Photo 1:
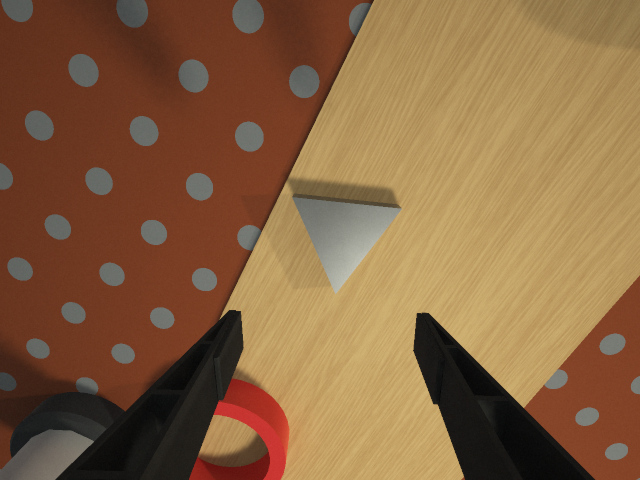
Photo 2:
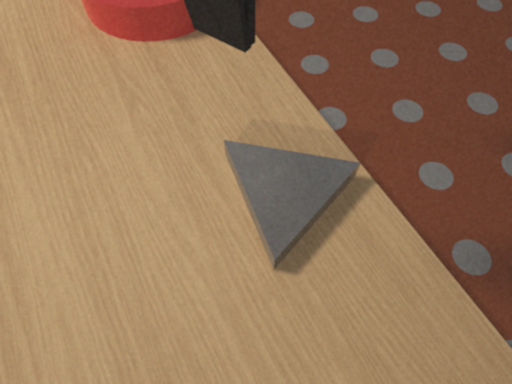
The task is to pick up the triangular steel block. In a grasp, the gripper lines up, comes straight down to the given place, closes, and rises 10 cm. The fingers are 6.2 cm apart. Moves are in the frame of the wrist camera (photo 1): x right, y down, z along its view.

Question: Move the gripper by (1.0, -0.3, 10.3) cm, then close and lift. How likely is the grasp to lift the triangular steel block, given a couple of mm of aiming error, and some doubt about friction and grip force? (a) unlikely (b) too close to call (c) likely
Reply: b

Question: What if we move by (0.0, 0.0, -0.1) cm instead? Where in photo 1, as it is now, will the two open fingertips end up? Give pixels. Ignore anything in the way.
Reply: (242, 330) and (415, 332)

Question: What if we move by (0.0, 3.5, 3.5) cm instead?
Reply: (259, 386) and (394, 389)
